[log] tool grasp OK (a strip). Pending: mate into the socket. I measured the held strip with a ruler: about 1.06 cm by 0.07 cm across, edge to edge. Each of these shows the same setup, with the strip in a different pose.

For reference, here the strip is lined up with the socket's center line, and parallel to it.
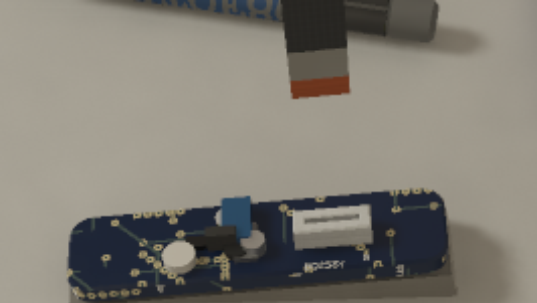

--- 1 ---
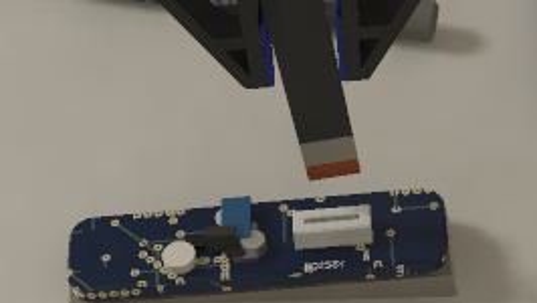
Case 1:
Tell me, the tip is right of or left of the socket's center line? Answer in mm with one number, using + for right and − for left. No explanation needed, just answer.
+1.4
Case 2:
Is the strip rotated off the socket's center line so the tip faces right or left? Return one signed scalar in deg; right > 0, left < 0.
+7
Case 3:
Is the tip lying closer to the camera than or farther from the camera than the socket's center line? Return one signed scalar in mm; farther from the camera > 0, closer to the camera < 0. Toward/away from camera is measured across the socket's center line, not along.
+4.3
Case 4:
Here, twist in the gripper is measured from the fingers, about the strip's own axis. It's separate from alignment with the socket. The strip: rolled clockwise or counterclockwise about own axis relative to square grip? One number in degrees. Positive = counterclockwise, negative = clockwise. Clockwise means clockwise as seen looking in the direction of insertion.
0
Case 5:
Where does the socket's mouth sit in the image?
[331, 218]
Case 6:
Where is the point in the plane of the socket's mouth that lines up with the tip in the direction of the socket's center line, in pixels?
[336, 201]

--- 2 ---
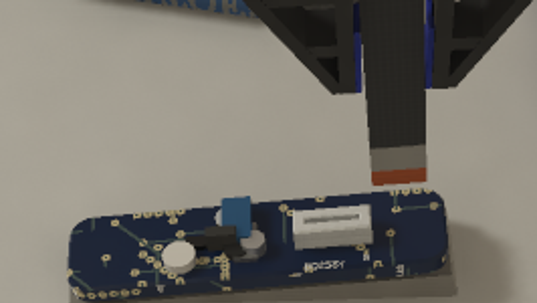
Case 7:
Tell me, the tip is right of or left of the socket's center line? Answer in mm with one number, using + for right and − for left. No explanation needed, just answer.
+13.9
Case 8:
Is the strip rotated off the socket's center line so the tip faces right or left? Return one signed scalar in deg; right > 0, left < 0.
+1
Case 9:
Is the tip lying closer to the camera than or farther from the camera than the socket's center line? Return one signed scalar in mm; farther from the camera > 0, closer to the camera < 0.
-2.8
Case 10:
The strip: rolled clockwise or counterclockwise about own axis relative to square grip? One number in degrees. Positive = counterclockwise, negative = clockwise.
0
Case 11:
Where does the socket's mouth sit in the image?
[331, 218]
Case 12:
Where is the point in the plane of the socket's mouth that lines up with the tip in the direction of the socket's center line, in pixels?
[400, 223]

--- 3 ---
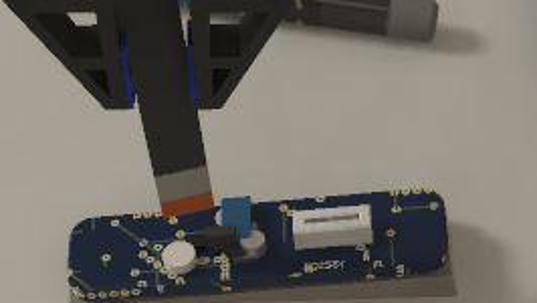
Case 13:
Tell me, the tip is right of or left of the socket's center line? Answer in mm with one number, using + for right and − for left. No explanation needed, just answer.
-28.5
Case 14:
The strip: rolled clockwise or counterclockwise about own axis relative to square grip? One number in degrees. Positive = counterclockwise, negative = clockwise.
+12
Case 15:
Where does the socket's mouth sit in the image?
[331, 218]
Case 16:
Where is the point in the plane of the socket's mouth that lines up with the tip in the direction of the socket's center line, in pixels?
[194, 236]

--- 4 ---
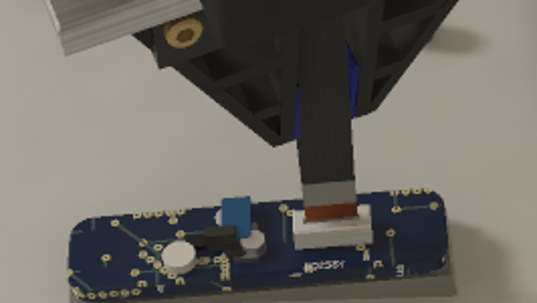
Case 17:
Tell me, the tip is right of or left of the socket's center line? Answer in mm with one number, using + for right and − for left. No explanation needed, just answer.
0.0
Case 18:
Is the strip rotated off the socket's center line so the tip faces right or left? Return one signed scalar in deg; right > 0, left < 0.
0
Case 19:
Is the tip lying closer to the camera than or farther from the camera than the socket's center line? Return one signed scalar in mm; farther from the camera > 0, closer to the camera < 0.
0.0
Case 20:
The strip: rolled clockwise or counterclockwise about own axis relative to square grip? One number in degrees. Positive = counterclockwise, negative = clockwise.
-19
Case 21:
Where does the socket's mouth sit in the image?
[331, 218]
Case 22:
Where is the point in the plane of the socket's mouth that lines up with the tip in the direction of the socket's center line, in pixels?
[331, 218]

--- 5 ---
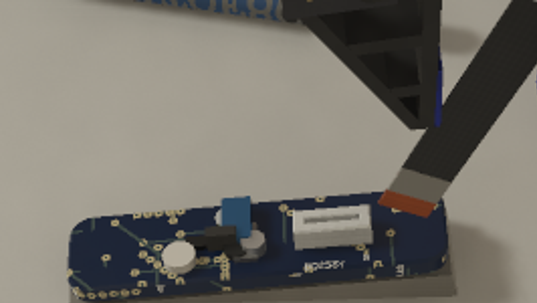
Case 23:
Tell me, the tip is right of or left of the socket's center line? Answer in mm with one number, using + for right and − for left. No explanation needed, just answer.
+14.2
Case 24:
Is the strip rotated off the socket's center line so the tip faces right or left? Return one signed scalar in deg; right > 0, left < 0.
-28
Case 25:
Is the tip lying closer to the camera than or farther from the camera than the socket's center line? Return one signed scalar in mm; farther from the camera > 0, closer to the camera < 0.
-7.9
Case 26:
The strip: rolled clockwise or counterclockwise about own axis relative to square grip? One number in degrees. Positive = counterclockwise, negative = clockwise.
-2
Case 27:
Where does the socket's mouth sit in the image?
[331, 218]
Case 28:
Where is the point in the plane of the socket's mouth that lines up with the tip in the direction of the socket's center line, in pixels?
[403, 242]

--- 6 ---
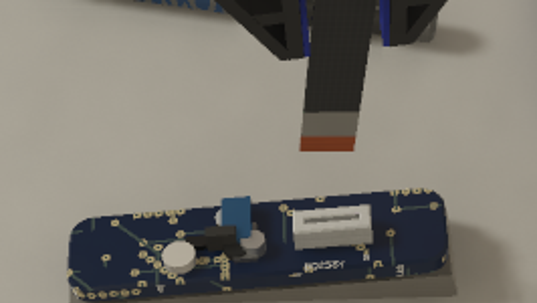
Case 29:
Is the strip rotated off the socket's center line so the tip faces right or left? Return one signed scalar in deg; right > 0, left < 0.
-9
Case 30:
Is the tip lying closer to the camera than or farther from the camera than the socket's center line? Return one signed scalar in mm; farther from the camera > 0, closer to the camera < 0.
+2.3
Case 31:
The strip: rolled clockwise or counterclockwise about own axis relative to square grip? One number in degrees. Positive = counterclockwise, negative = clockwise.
0
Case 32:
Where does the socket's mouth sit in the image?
[331, 218]
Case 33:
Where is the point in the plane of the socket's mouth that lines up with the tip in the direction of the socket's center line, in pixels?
[331, 209]

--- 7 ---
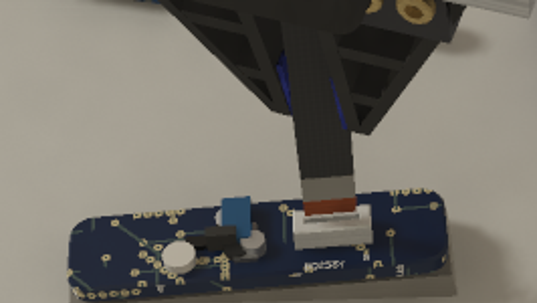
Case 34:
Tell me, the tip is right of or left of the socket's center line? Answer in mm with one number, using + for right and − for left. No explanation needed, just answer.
-0.1
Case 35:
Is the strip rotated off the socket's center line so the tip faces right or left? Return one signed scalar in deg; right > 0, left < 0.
0
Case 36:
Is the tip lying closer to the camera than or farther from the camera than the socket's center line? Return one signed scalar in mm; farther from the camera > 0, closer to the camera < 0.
+0.1
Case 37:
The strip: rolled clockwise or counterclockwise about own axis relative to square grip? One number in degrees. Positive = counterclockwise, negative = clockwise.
+26
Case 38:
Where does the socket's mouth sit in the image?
[331, 218]
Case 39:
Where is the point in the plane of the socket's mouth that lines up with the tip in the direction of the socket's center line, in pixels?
[331, 217]
